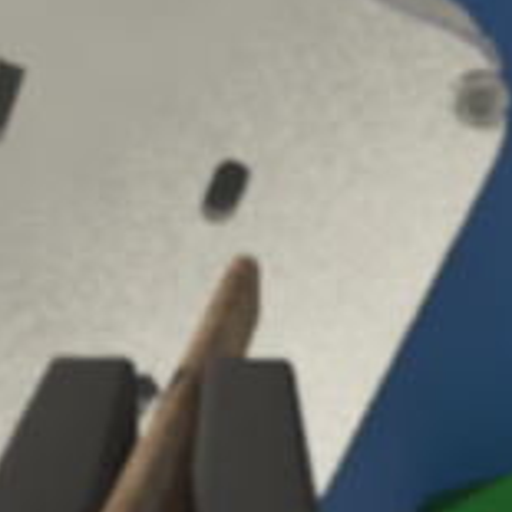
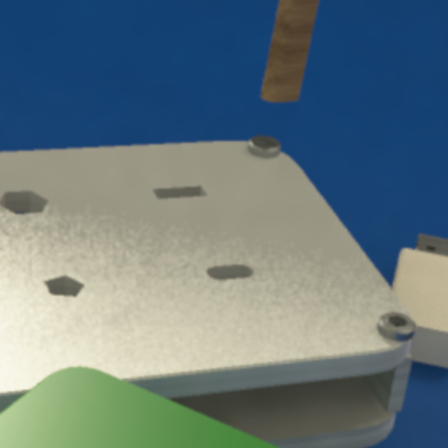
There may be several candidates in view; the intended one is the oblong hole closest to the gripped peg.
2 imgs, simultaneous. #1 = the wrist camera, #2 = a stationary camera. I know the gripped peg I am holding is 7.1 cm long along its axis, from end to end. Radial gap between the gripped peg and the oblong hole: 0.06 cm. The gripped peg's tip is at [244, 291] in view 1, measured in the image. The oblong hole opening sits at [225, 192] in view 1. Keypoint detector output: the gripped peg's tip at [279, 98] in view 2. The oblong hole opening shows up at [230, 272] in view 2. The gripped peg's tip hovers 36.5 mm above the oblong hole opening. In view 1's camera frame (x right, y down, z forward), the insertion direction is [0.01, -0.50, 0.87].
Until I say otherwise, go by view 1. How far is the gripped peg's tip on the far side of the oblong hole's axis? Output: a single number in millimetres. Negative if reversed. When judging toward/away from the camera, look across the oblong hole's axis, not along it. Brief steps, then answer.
View 1: leading end at [244, 291], oblong hole at [225, 192]
View 2: leading end at [279, 98], oblong hole at [230, 272]
Let g be the gap along the axis, d the offset away from view 1's camera, and s the offset to the right in view 1
s ≈ 3.4 mm
In view 1 it looks 9.8 mm out along the axis: 0.35 g + 0.94 d - 0.02 s = 9.8
In view 2 it looks 30.8 mm out along the axis: 0.85 g - 0.33 d - 0.4 s = 30.8
Solving: g = 36.6 mm, d = -3.1 mm
=> -3.1
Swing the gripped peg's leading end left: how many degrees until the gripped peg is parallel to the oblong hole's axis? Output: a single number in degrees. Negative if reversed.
5
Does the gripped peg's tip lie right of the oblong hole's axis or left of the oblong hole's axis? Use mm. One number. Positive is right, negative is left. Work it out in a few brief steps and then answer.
Leading end at [244, 291], oblong hole at [225, 192]
Gap along the axis ≈ 36.5 mm
Pushed straight in, it lands at [255, 173]
Its miss has a component of 27.1 px right
Scale that way ≈ 8.03 px/mm
Offset = 27.1 / 8.03 = 3.4 mm
=> 3.4
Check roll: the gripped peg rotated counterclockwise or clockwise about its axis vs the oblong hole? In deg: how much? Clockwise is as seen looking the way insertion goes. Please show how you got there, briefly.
Across its leading end, its midline runs from [227, 291] to [261, 292]
Matched to the oblong hole, that would run from [228, 284] to [260, 298]
So it's rolled about 23° counterclockwise
=> 23 deg counterclockwise
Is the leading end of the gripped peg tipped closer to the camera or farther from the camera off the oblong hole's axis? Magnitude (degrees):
9 deg farther
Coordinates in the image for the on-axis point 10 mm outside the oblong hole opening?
[221, 221]
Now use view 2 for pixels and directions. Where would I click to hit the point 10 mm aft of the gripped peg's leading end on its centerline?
[290, 41]
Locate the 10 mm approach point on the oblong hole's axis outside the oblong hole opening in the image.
[236, 225]
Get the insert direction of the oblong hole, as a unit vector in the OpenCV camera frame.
[-0.16, 0.80, 0.57]
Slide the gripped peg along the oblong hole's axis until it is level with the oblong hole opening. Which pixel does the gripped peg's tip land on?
[253, 277]
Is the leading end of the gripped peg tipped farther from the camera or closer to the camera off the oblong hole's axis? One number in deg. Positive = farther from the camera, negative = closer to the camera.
-9
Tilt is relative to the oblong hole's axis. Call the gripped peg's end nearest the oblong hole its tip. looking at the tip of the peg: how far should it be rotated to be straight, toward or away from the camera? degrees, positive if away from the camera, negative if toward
+9°
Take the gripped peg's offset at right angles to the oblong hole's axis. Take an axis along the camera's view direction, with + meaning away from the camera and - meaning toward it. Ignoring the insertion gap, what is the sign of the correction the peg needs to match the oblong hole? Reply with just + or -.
+
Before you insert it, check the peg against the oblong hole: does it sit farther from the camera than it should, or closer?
Closer
